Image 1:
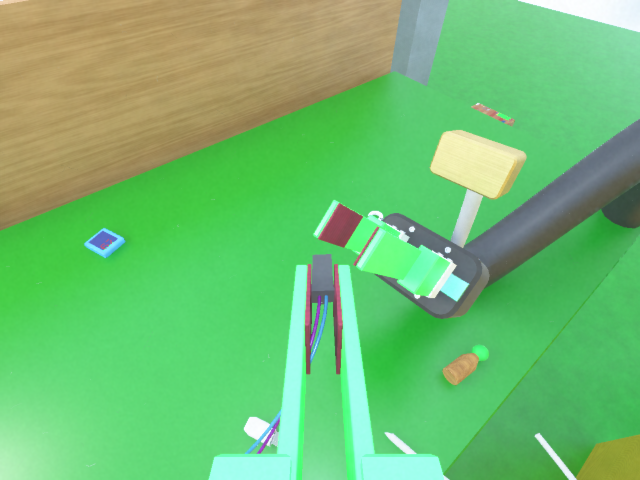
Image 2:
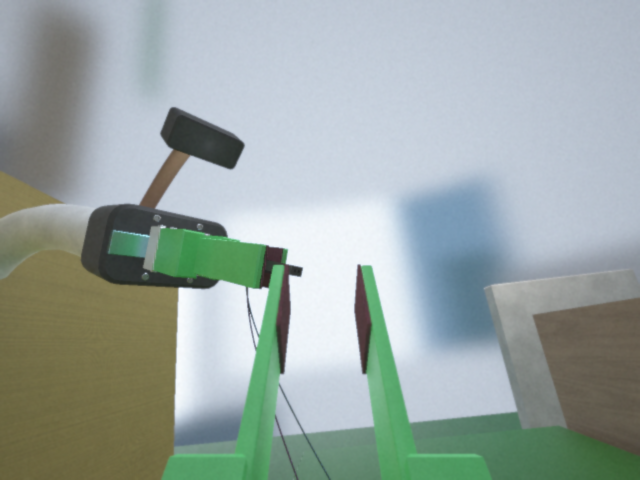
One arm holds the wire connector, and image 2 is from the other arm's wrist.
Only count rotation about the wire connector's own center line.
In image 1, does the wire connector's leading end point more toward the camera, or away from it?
Away
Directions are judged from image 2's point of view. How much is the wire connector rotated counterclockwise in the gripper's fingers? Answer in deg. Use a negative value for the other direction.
-3
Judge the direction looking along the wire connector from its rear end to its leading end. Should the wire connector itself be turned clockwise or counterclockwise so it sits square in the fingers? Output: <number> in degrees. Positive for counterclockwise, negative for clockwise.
-3
